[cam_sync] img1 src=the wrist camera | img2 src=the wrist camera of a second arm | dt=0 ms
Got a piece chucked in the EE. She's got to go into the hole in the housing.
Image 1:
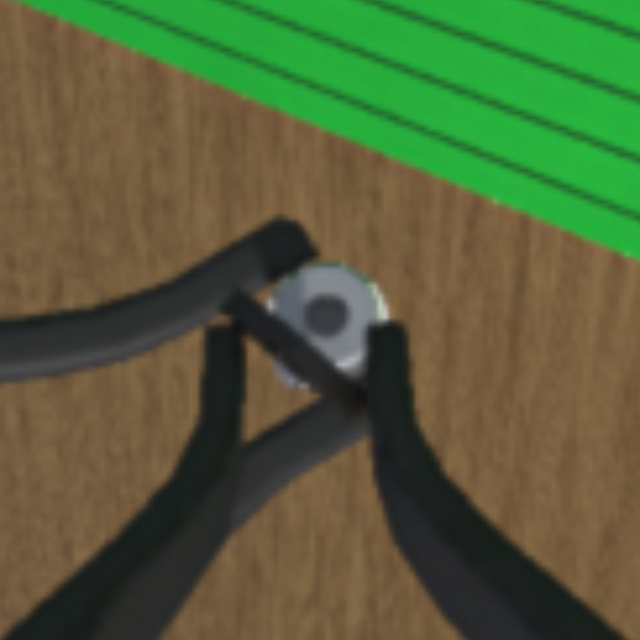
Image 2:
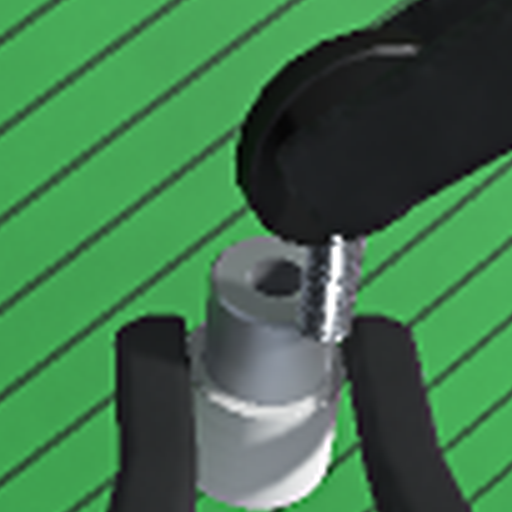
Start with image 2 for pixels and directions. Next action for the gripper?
Move the piece 4.7 mm left and 5.4 mm to the far side. Then guide it straight in.
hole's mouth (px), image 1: (326, 315)
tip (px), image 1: (295, 367)
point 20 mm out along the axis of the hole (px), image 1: (328, 298)
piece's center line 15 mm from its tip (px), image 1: (295, 358)
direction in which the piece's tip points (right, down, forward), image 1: [0.11, 0.14, 0.98]
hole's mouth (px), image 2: (277, 277)
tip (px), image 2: (323, 324)
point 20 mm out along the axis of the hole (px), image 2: (300, 97)
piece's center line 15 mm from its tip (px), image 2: (345, 191)
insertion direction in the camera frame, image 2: [0.00, 0.74, 0.67]
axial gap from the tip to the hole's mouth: 0.1 mm
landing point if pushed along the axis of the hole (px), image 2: (323, 325)
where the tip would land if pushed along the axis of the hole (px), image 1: (296, 367)
